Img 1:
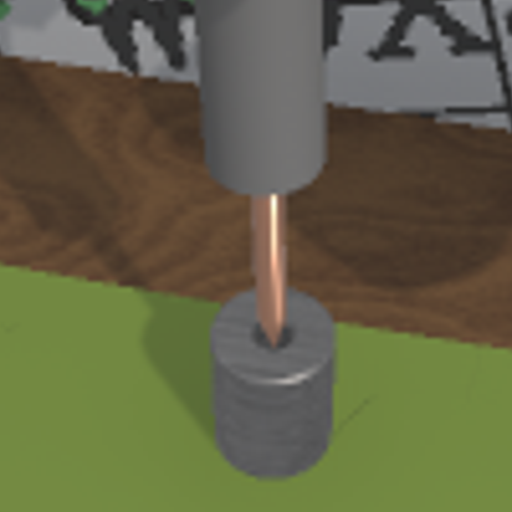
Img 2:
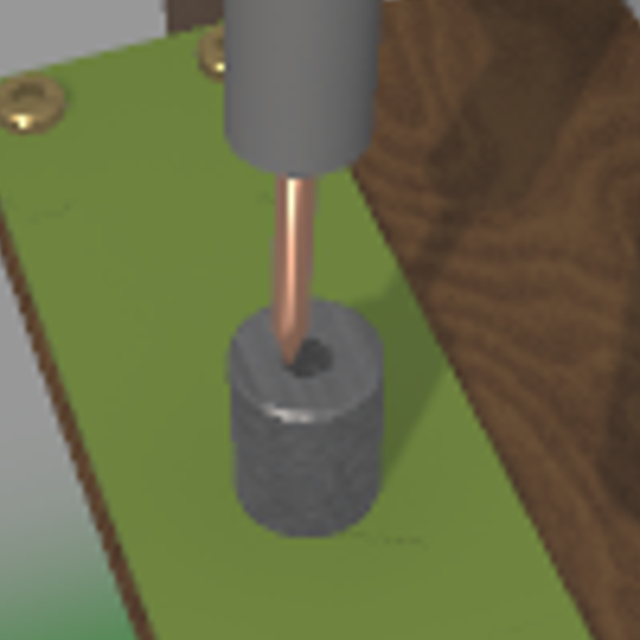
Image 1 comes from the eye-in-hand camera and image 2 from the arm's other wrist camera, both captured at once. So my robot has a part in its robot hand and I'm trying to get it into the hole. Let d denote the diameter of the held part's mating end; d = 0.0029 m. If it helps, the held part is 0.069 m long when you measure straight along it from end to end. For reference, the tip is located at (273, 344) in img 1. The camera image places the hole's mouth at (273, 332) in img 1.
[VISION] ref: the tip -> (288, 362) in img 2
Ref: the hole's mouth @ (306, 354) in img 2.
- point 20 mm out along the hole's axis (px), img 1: (273, 190)
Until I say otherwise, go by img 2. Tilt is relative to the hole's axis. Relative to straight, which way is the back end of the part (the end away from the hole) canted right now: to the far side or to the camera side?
Far side
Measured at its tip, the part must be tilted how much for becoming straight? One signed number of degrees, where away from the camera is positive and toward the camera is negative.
+4°
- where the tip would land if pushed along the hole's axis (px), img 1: (273, 345)
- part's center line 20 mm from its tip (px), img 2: (296, 171)
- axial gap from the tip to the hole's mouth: 0.2 mm
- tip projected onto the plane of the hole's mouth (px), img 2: (288, 363)
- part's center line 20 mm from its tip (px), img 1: (266, 191)
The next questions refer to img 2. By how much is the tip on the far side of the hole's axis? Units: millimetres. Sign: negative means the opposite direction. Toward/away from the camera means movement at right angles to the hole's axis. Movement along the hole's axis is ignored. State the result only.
-0.8
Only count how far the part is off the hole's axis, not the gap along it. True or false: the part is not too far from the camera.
True
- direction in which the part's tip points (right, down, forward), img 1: [0.04, 0.78, 0.62]
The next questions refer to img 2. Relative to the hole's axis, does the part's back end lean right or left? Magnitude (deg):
right, 2 deg
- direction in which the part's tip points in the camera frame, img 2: [-0.04, 0.78, 0.62]
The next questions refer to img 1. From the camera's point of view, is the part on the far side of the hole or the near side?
The near side
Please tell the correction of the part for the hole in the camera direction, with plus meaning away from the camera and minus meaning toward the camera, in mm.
+1.6 mm
